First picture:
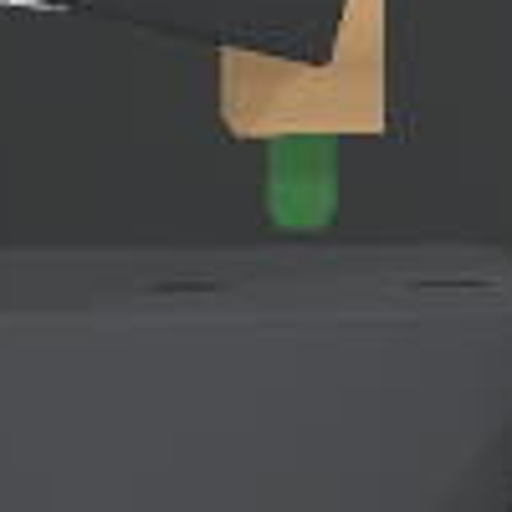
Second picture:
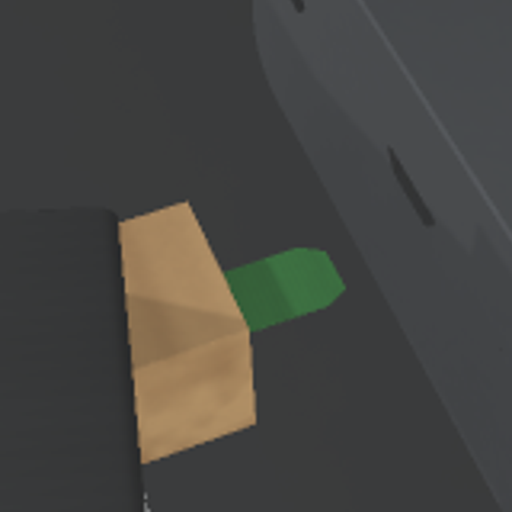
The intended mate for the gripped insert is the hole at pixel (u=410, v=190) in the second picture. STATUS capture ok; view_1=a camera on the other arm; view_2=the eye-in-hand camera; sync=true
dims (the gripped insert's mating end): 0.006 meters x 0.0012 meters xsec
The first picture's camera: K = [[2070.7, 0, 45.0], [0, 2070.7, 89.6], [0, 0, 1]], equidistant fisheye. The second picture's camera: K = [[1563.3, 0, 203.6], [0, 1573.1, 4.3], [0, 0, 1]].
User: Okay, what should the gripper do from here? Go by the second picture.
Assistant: Turn the gripped insert 3.0 degrees clockwise, as seen from its tail end. Move the gripped insert 3.6 mm up in the image and 24.0 mm towards the camera. Then guide it straight in.
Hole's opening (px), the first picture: (191, 287)
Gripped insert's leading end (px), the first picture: (300, 227)
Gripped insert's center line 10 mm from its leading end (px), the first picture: (300, 116)
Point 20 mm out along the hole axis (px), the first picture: (191, 36)
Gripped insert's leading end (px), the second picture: (335, 272)
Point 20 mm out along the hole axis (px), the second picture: (107, 291)
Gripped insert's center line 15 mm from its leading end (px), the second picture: (151, 335)
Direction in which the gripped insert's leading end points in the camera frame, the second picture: [0.94, -0.27, 0.22]
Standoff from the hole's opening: 0.2 mm
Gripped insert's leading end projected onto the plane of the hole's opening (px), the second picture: (337, 272)
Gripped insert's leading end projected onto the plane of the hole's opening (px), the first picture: (300, 228)
